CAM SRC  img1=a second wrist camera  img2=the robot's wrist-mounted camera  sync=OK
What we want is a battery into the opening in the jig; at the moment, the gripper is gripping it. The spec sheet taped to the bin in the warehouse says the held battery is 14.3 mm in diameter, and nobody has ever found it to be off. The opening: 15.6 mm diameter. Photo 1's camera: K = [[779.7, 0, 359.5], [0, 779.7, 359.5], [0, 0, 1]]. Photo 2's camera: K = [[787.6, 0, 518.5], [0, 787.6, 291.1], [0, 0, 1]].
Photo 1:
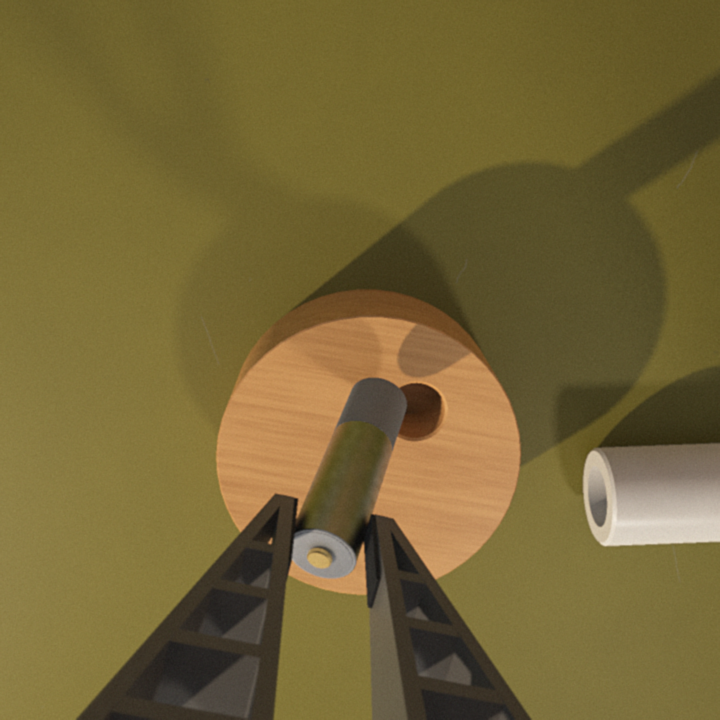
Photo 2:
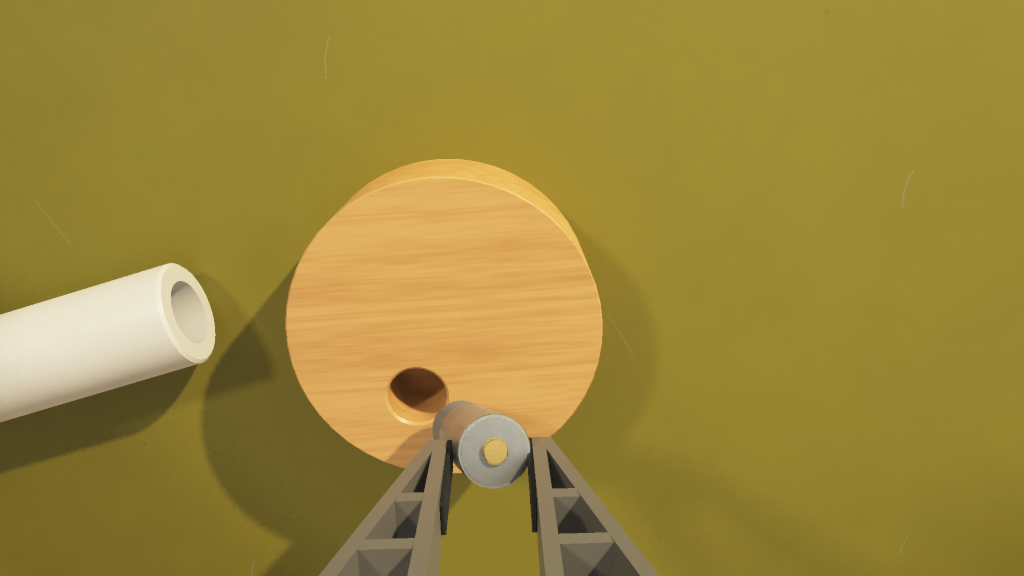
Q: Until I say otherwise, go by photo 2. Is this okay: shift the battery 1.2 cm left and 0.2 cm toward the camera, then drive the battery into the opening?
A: Not yet. Swing the battery's tail end 6.5° left and 23.6° away from the camera, pivoting on its leading end. Then make that move, and guide it straight in.
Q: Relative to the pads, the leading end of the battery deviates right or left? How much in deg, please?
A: Left, 10.7°
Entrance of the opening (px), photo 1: (415, 411)
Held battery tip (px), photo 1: (378, 399)
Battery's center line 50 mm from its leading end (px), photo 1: (320, 555)
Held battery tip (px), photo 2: (460, 428)
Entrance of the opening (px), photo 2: (417, 396)
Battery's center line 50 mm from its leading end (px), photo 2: (494, 451)
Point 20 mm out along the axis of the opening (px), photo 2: (408, 432)
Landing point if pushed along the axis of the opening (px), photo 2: (462, 410)
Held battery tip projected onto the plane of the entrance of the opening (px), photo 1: (376, 386)
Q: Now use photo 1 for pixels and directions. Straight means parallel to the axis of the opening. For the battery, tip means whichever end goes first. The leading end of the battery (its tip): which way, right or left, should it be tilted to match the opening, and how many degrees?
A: Left, 19.1°
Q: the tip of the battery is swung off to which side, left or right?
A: right
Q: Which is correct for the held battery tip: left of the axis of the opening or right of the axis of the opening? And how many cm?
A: Left, 0.9 cm
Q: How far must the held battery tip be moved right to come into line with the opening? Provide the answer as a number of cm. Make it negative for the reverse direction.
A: 0.9
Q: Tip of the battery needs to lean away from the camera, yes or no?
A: Yes
